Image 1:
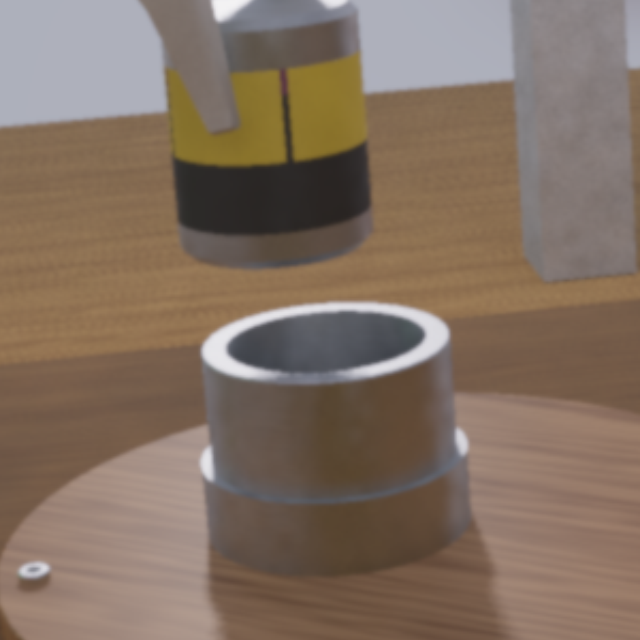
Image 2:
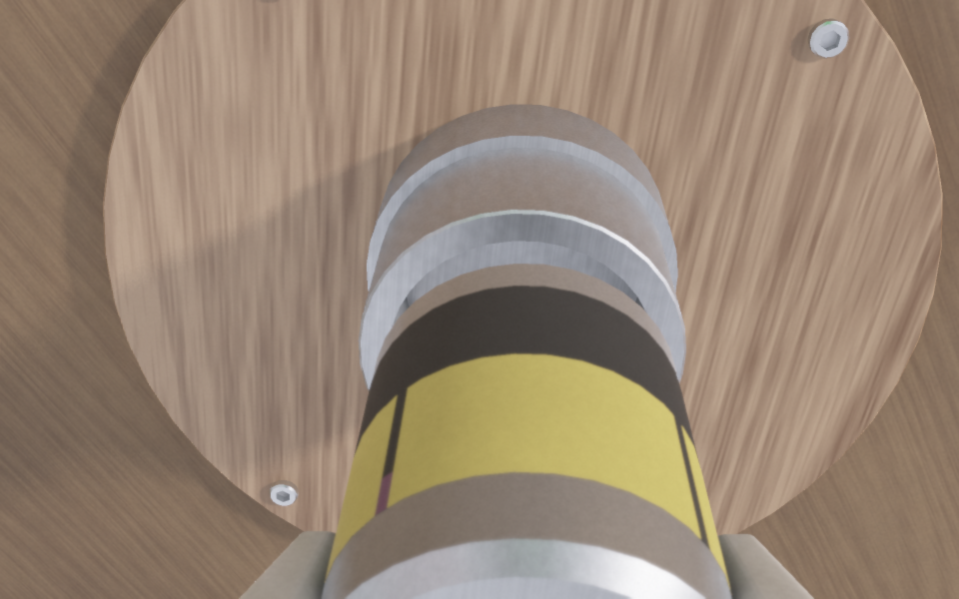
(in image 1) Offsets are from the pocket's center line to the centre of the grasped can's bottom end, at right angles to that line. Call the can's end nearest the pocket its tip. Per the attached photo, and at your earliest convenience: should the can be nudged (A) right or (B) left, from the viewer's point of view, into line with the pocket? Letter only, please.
A
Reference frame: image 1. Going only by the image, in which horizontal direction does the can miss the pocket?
Leftward
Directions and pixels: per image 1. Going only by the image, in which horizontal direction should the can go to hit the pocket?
Rightward
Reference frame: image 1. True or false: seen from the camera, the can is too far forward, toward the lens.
False
